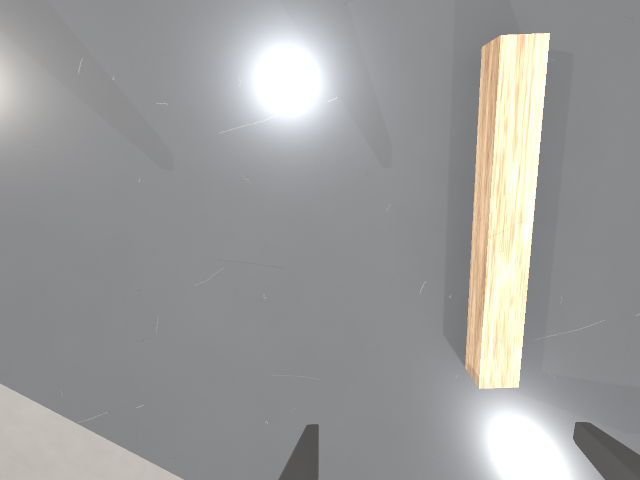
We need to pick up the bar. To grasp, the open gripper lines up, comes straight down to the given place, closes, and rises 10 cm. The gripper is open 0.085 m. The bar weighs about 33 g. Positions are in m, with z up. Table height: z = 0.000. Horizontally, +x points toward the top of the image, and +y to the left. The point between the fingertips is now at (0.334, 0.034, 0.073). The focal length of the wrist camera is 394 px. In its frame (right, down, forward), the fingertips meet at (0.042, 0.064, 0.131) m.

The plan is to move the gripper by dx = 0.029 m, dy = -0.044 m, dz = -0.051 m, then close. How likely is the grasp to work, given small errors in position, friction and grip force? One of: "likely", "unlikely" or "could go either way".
unlikely
